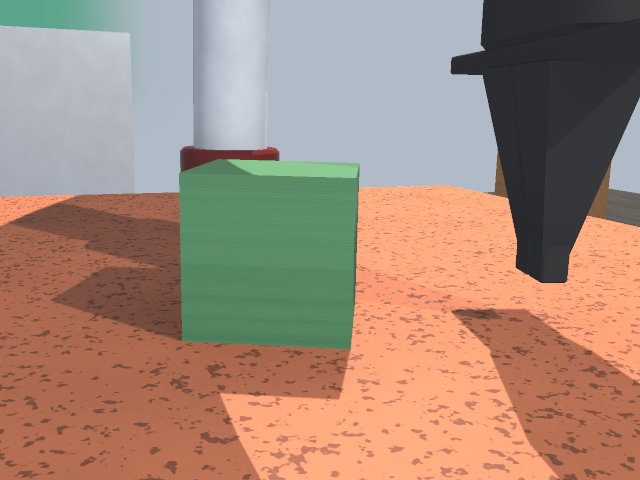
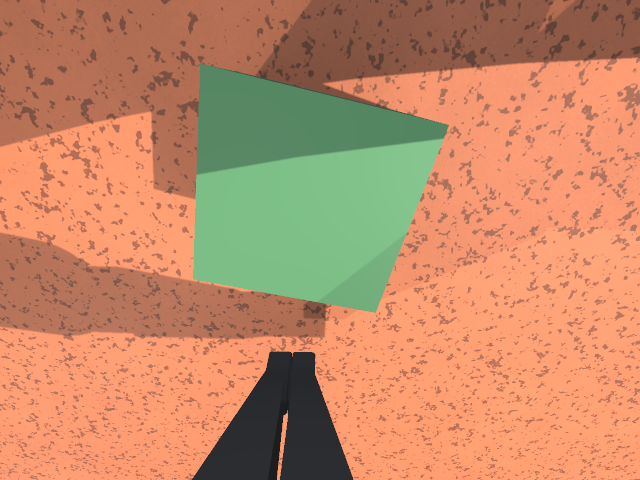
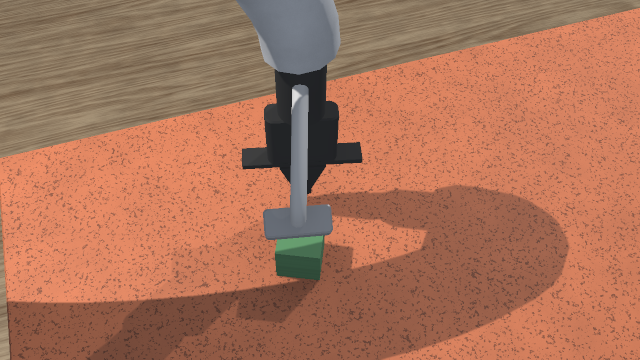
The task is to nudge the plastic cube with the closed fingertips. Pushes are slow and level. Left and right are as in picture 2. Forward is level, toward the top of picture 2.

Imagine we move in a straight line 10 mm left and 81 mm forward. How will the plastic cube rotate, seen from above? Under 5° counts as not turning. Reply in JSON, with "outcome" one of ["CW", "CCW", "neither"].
{"outcome": "CW"}

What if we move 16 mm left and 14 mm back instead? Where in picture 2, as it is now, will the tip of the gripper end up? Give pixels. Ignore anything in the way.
(257, 381)

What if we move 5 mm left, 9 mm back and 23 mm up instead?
(273, 429)
